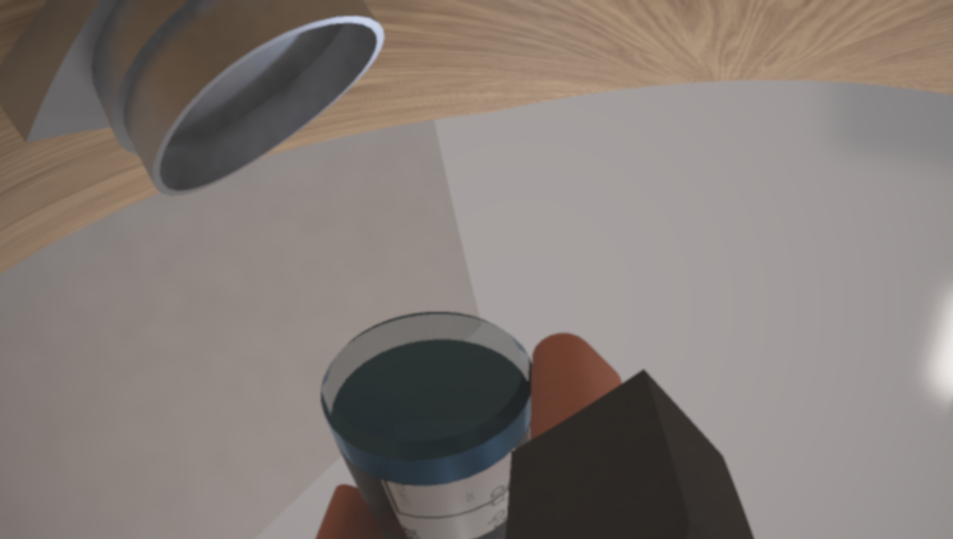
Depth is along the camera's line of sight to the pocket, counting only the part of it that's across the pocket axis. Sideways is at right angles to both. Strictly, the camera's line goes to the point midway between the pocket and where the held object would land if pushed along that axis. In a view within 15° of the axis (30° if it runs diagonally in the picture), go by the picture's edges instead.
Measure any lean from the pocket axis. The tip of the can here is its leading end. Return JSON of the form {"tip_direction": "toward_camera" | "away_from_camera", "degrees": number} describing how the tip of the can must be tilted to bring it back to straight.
{"tip_direction": "away_from_camera", "degrees": 22}
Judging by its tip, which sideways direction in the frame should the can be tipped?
Left
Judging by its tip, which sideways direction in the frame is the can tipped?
Right
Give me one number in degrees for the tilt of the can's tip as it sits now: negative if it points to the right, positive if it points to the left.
-24°
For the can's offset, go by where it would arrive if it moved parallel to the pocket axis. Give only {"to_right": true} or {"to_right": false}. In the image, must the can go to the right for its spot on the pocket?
{"to_right": true}
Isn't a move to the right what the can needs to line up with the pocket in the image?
Yes
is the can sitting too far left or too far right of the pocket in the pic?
too far left
